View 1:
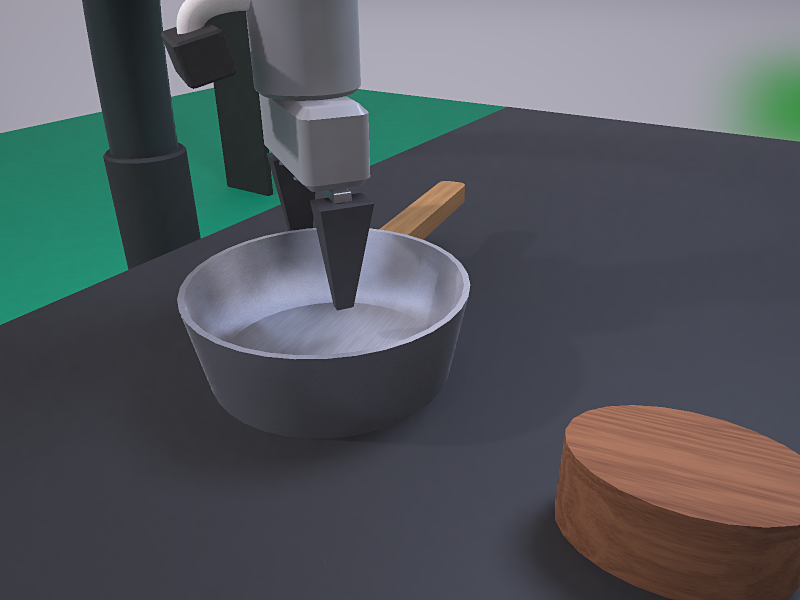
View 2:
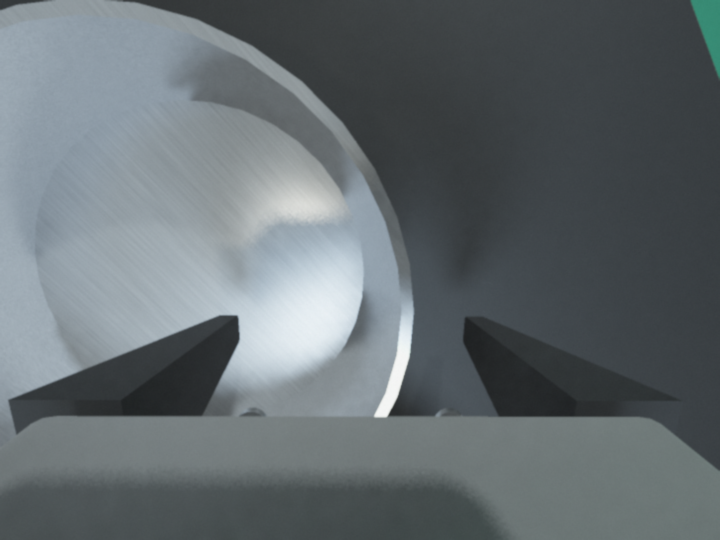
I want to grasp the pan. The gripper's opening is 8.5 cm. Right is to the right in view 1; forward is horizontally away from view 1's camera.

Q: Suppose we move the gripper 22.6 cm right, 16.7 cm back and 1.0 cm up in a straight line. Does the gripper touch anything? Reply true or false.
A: true
